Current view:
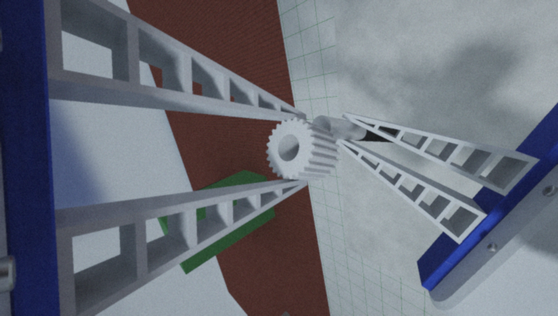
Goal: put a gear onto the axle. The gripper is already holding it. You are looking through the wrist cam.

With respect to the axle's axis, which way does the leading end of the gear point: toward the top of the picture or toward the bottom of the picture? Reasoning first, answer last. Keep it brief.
Leading end at (315, 153)
20 mm back along its center line: (291, 148)
If it were straight, that would be at (291, 154)
The difference has a component of 6.3 px toward the top of the picture
At about 2.17 px/mm, that's 6.3 / 2.17 = 2.9 mm
Its tail end leans asin(2.9 / 20) = 8° that way, so its leading end points toward the bottom of the picture
So: Down

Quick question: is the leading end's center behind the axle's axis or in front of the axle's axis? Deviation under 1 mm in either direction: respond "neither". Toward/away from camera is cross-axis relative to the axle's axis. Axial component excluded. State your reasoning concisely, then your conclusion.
Leading end at (315, 153), axle at (320, 126)
Gap along the axis ≈ 3.8 mm
Pushed straight on, it lands at (319, 153)
Its miss has a component of 0.1 px away from the viewer
Scale that way ≈ 1.61 px/mm
Offset = 0.1 / 1.61 = 0.1 mm
So: neither

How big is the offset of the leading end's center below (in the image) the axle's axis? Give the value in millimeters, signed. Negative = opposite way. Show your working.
Leading end at (315, 153), axle at (320, 126)
Gap along the axis ≈ 3.8 mm
Pushed straight on, it lands at (319, 153)
Its miss has a component of 26.9 px toward the bottom of the picture
Scale that way ≈ 1.88 px/mm
Offset = 26.9 / 1.88 = 14.3 mm
So: 14.3

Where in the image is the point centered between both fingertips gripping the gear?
(301, 150)

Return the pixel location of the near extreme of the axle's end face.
(331, 126)

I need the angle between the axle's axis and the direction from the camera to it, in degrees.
32

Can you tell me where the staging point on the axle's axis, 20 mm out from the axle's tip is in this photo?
(297, 124)
